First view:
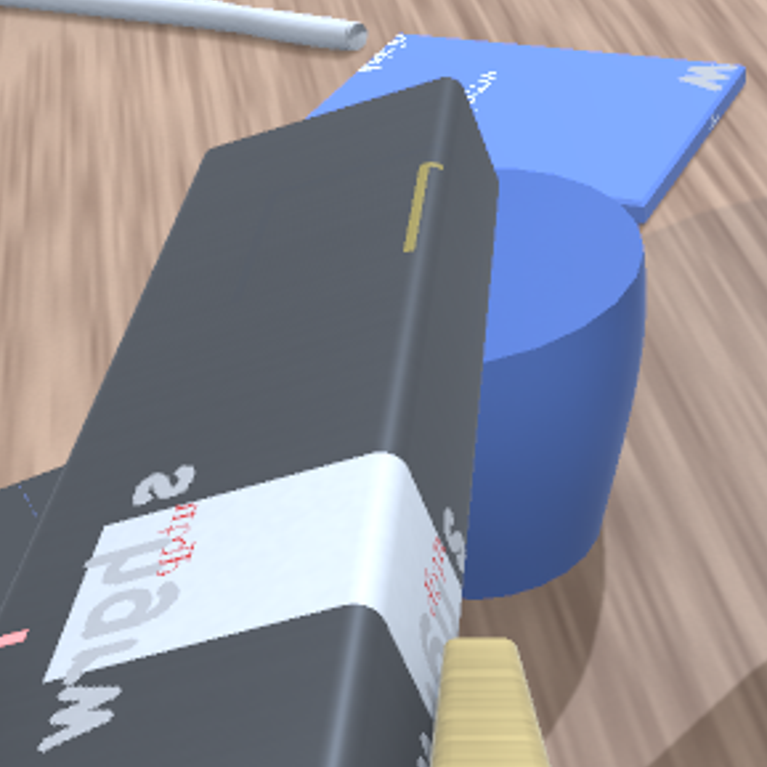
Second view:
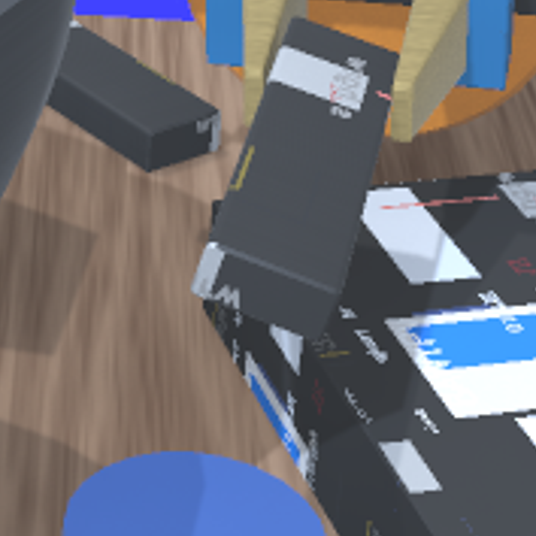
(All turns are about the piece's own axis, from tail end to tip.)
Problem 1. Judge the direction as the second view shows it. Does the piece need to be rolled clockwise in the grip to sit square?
No
